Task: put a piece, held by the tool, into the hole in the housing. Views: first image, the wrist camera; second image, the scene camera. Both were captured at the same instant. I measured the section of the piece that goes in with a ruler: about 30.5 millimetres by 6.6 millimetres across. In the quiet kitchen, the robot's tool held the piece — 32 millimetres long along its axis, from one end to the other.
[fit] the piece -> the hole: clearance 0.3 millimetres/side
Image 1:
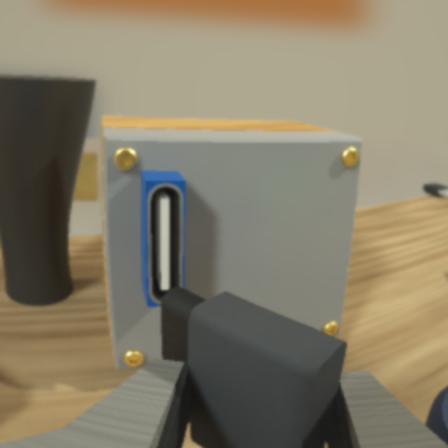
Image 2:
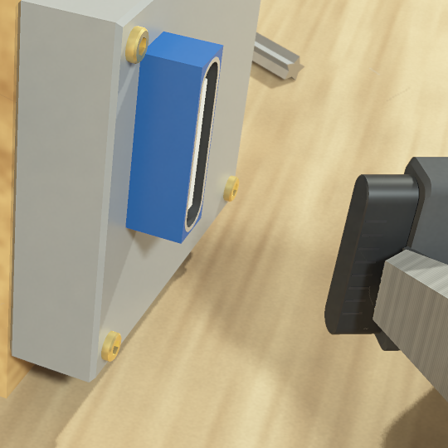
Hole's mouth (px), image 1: (165, 247)
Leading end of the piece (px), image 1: (173, 352)
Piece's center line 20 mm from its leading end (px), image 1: (257, 400)
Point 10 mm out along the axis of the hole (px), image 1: (172, 264)
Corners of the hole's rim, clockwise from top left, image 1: (150, 187), (180, 186), (179, 300), (152, 302)
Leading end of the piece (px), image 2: (344, 257)
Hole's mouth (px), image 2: (201, 147)
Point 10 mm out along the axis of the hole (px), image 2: (257, 162)
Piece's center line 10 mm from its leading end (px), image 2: (403, 256)
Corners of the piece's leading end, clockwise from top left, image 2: (357, 168), (370, 189), (332, 341), (321, 317)
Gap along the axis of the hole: 28 mm
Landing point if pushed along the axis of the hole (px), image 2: (187, 212)
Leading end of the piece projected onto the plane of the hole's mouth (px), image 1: (151, 287)
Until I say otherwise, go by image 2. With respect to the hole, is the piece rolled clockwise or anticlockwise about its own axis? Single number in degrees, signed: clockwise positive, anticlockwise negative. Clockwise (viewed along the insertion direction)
0
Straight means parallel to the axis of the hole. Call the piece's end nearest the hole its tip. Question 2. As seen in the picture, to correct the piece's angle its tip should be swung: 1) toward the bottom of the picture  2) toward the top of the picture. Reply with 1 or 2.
2
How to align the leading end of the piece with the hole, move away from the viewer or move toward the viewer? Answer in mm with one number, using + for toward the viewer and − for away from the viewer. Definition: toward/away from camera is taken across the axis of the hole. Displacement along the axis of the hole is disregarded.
3
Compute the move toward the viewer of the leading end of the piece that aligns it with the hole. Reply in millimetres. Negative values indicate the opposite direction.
3
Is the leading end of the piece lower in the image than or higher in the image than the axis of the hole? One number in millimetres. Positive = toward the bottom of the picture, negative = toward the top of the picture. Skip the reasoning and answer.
11
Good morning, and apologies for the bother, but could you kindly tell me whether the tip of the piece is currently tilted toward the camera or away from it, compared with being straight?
Toward
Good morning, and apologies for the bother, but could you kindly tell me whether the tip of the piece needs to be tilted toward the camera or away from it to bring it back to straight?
Away
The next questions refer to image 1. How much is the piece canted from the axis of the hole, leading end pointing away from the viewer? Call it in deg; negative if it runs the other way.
-12
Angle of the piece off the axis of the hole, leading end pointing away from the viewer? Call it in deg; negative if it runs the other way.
-12
